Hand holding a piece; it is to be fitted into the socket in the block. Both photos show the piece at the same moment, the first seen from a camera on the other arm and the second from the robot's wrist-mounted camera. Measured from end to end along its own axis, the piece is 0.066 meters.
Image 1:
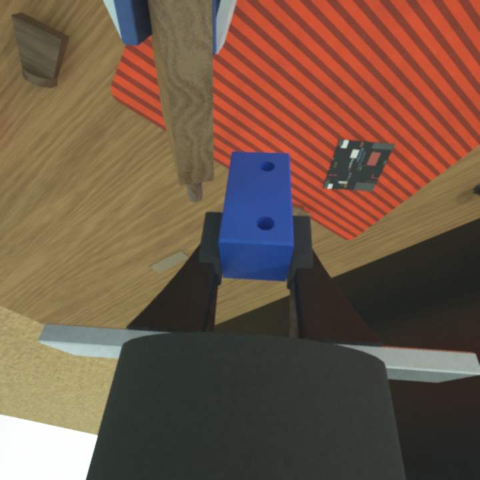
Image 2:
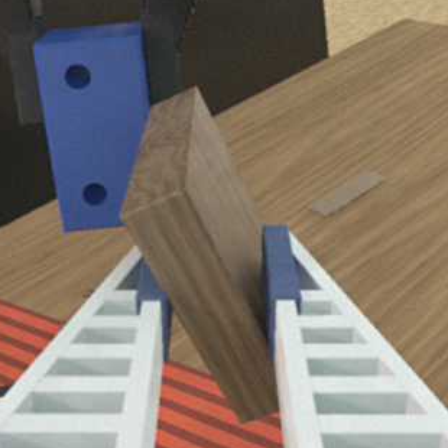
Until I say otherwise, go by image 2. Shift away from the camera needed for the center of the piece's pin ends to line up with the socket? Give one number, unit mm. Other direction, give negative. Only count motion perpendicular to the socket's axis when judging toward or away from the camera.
-2
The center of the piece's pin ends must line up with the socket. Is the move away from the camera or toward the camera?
toward
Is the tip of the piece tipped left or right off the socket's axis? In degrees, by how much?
right, 3°
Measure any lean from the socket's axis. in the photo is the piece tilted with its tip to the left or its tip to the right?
right
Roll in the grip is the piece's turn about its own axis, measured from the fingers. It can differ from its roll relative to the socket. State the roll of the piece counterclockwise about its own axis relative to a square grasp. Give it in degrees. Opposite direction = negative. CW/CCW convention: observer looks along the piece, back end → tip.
25
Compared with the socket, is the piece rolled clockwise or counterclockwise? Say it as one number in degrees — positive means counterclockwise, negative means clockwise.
20
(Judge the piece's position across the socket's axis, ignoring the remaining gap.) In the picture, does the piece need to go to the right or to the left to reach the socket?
It needs to go to the left.
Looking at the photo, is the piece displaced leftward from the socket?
No
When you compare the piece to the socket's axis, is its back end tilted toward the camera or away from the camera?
away
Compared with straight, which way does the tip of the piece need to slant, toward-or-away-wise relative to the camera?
Away from the camera
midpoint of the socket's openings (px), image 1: [266, 192]
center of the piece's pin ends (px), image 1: [188, 173]
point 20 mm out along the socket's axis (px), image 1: [269, 148]
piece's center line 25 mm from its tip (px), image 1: [182, 112]
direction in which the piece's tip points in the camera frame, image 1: [-0.06, 0.64, 0.77]
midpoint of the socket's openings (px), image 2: [86, 137]
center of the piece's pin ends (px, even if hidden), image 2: [216, 157]
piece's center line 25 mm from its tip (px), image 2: [215, 201]
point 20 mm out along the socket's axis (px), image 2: [75, 164]
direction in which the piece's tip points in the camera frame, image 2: [0.02, -0.35, 0.94]
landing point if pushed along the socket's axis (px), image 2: [216, 156]
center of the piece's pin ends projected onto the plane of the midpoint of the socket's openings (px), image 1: [188, 174]
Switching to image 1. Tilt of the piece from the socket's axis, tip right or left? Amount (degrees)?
left, 5°
